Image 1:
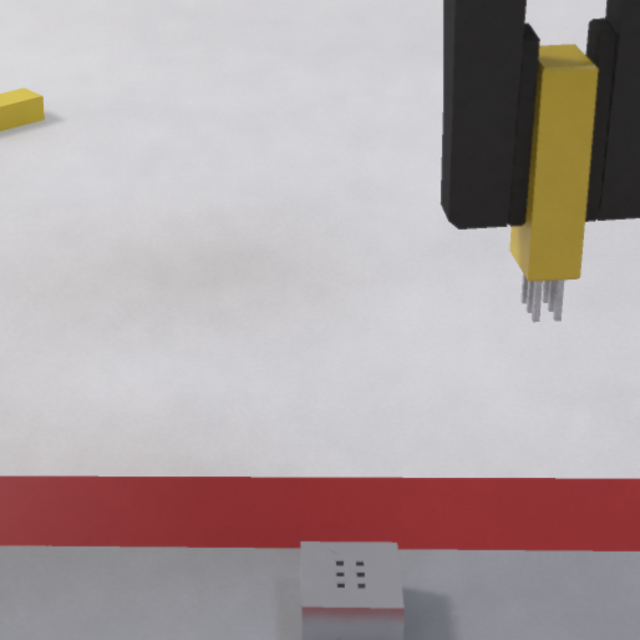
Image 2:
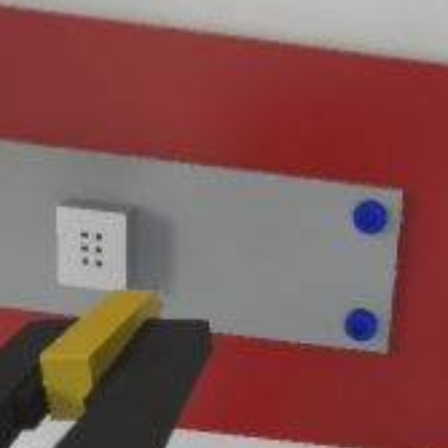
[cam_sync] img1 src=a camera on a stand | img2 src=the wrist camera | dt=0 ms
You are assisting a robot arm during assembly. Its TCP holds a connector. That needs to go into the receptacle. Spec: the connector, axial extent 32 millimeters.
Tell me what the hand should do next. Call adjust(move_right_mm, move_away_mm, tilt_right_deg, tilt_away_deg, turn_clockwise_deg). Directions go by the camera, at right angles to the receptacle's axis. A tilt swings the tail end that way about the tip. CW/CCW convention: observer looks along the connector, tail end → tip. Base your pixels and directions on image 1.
adjust(-21.7, -6.0, -1, 0, 7)
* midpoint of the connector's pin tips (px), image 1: [540, 311]
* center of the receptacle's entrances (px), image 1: [350, 573]
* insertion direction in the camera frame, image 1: [0.06, 0.90, 0.42]
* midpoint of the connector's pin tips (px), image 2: [151, 304]
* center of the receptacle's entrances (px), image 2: [91, 249]
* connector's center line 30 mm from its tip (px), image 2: [74, 384]
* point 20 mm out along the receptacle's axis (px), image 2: [44, 282]
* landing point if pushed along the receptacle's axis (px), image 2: [213, 244]
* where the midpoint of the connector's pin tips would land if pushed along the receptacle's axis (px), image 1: [526, 558]
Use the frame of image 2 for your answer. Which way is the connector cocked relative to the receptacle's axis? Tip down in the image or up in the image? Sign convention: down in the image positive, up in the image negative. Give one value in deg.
-0.3
